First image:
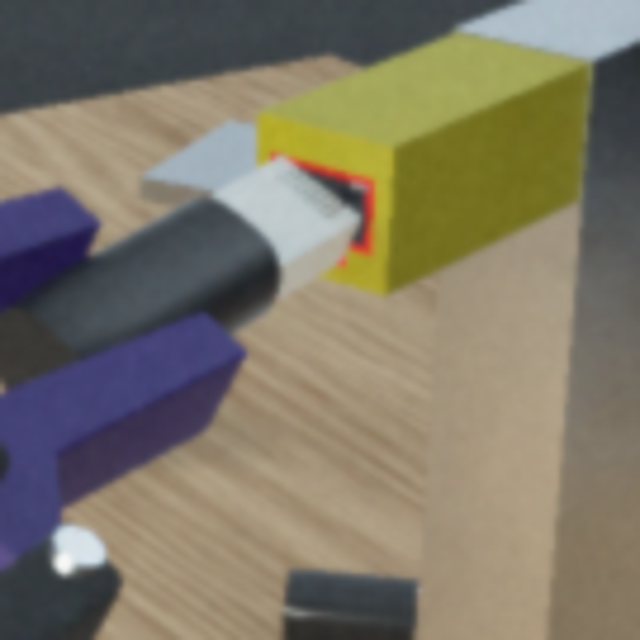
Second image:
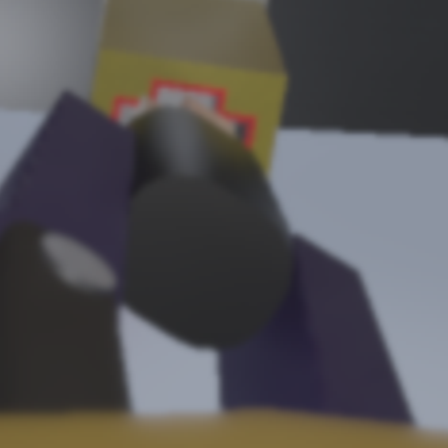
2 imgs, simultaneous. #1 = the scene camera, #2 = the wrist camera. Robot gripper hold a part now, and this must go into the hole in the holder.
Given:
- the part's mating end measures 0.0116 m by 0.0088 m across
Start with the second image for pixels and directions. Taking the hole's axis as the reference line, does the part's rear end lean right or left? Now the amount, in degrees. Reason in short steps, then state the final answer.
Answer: Leading end at (176, 155)
30 mm back along its center line: (188, 217)
If it were straight, that would be at (180, 252)
The difference has a component of 7.9 px right
At about 12.65 px/mm, that's 7.9 / 12.65 = 0.6 mm
Its rear end leans asin(0.6 / 30) = 1° that way, so its leading end points left
Answer: 1 degree right
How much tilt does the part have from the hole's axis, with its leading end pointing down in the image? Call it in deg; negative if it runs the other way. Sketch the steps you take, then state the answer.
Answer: Leading end at (176, 155)
30 mm back along its center line: (188, 217)
If it were straight, that would be at (180, 252)
The difference has a component of 34.1 px up in the image
At about 11.98 px/mm, that's 34.1 / 11.98 = 2.8 mm
Its rear end leans asin(2.8 / 30) = 5° that way, so its leading end points down in the image
Answer: +5
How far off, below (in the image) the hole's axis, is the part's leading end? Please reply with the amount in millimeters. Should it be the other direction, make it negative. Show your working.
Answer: Leading end at (176, 155), hole at (179, 150)
Gap along the axis ≈ 1.9 mm
Pushed straight in, it lands at (176, 150)
Its miss has a component of 0.5 px down in the image
Scale that way ≈ 10.02 px/mm
Offset = 0.5 / 10.02 = 0.0 mm
Answer: 0.0
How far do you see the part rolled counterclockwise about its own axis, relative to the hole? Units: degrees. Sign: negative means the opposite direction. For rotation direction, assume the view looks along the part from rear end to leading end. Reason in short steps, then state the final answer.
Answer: Across its leading end, its midline runs from (125, 123) to (227, 188)
Matched to the hole, that would run from (116, 146) to (237, 164)
So it's rolled about 25° clockwise
Answer: -25
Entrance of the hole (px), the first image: (320, 203)
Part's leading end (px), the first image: (312, 207)
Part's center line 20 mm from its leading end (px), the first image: (200, 273)
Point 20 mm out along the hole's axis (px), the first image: (210, 251)
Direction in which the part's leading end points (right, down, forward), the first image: [0.70, -0.34, 0.63]
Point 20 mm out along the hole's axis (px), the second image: (182, 209)
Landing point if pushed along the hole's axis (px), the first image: (322, 203)
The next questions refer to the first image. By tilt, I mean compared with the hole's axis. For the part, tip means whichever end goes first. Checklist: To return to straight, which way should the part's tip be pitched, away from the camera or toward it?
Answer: The tip should be pitched 3° away from the camera.
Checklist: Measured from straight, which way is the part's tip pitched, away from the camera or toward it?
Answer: The tip is pitched 3° toward the camera.
